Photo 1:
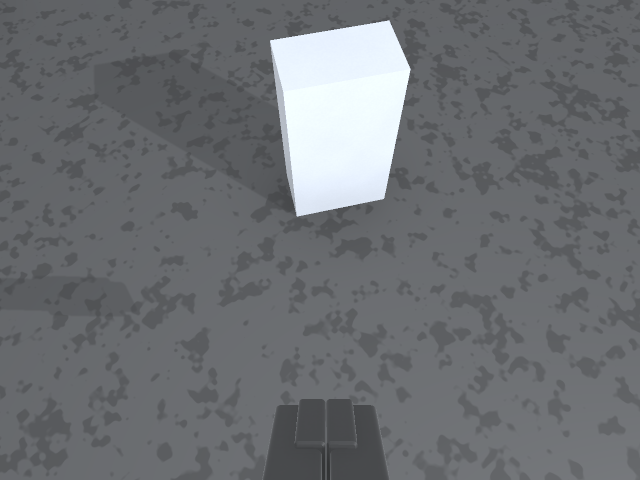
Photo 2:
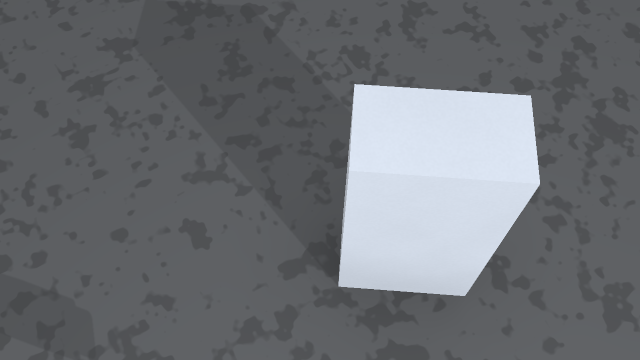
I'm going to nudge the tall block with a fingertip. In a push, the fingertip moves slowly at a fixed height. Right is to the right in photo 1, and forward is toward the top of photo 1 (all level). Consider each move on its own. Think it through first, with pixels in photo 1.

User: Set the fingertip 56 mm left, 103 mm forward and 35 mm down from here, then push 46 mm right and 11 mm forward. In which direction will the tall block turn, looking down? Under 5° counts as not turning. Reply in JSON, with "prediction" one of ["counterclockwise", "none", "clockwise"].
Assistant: Center of mass: (336, 132)
Path: (190, 167) to (302, 146)
The line of the push goes through the center of mass.
That leaves almost no lever to turn it.
Answer: {"prediction": "none"}

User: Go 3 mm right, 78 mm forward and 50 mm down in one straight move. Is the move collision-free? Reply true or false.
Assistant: Path of the gripper's tip: (325, 422) to (333, 237)
Height above the table: 71 mm to 21 mm
Nothing is in the way.
Answer: true

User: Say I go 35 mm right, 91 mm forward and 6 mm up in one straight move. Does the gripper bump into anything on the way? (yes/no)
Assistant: Path of the gripper's tip: (325, 422) to (432, 119)
Height above the table: 71 mm to 77 mm
Nothing is in the way.
Answer: no

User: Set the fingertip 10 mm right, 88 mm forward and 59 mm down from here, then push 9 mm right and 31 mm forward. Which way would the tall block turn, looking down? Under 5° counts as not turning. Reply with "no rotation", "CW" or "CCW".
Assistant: Center of mass: (336, 132)
Path: (348, 224) to (365, 167)
Looking along the push, its line passes 13 mm right of the center of mass.
Pushing on the right turns it counterclockwise.
Answer: CCW
